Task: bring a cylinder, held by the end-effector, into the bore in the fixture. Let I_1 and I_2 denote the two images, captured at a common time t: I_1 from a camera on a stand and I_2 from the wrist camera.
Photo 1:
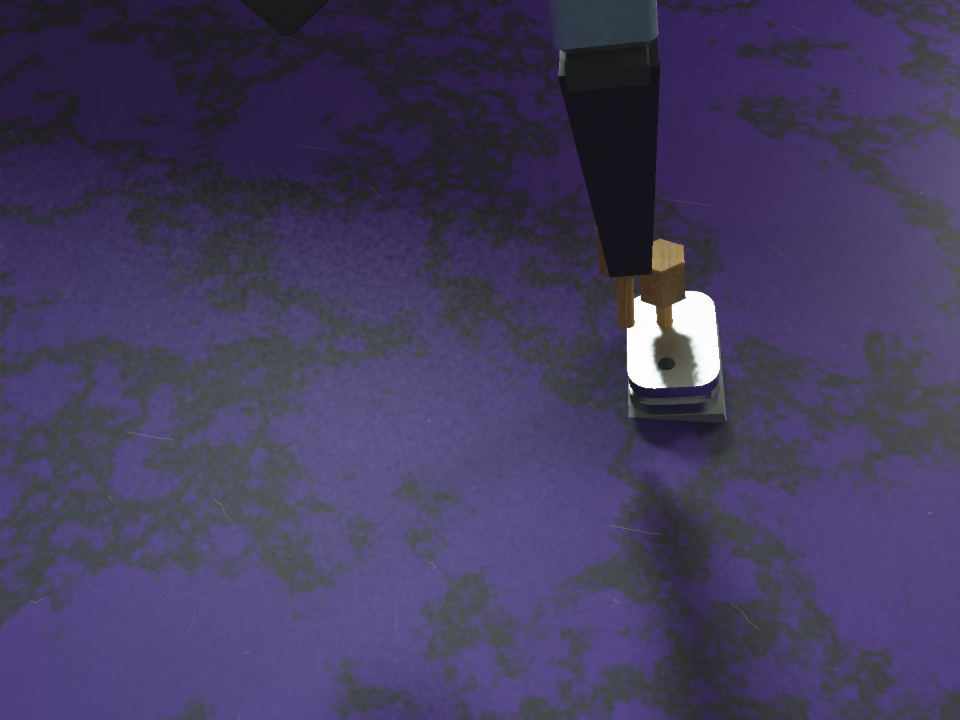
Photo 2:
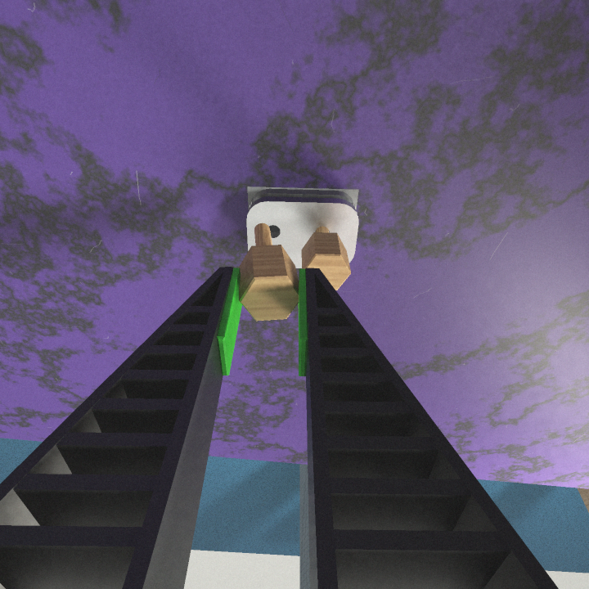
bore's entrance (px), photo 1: (666, 363)
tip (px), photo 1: (626, 323)
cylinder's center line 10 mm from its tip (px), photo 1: (625, 300)
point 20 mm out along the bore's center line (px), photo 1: (664, 324)
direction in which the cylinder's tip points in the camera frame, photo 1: [0.11, 0.77, 0.62]
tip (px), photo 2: (262, 230)
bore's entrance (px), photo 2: (273, 231)
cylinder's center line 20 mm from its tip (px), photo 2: (265, 258)
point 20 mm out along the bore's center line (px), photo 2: (270, 254)
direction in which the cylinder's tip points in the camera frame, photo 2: [-0.13, -0.61, 0.79]
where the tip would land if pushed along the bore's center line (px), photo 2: (266, 204)
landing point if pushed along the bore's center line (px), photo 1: (630, 371)
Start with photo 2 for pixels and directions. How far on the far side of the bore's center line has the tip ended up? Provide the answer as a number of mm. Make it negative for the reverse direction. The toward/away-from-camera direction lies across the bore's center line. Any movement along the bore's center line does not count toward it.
-12.4
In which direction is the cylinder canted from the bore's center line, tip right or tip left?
left
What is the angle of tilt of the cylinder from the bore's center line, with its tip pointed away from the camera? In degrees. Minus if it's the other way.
-1
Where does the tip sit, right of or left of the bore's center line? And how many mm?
left, 4.6 mm
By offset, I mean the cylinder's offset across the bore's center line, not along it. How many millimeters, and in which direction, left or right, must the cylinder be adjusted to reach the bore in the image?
4.6 mm, right
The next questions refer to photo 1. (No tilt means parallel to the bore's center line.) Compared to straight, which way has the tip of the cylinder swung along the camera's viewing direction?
Toward the camera
